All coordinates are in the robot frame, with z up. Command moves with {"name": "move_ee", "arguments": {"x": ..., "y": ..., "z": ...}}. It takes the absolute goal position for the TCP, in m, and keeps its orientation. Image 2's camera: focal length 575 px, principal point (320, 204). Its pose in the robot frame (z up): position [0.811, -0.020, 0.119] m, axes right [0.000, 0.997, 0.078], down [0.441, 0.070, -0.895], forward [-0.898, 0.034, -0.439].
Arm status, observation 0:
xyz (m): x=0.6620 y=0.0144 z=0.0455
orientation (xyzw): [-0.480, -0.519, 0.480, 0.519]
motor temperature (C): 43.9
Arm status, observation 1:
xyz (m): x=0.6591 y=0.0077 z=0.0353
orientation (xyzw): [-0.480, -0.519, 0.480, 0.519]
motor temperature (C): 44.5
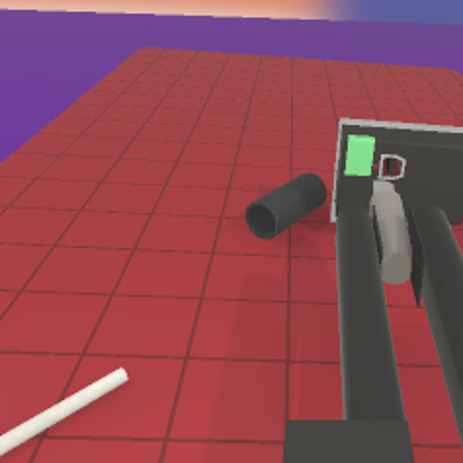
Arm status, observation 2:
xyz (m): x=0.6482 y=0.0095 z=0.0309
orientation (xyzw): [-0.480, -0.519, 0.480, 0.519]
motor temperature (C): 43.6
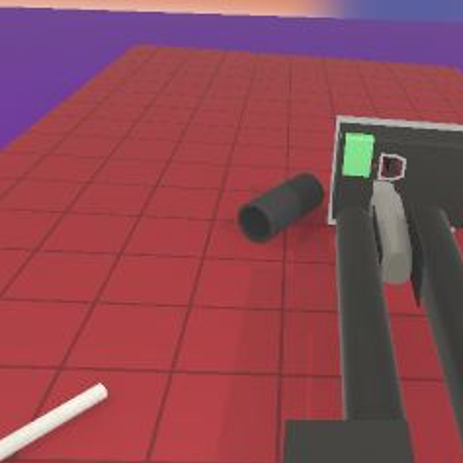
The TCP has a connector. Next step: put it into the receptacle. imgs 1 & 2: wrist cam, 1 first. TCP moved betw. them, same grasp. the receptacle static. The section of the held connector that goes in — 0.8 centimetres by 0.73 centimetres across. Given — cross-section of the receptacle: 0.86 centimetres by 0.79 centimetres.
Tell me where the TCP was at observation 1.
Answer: x=0.6591 y=0.0077 z=0.0353
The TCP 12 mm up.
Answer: {"name": "move_ee", "arguments": {"x": 0.6482, "y": 0.0095, "z": 0.0429}}
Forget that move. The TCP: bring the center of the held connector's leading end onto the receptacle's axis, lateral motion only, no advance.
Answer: {"name": "move_ee", "arguments": {"x": 0.6482, "y": 0.0136, "z": 0.0359}}
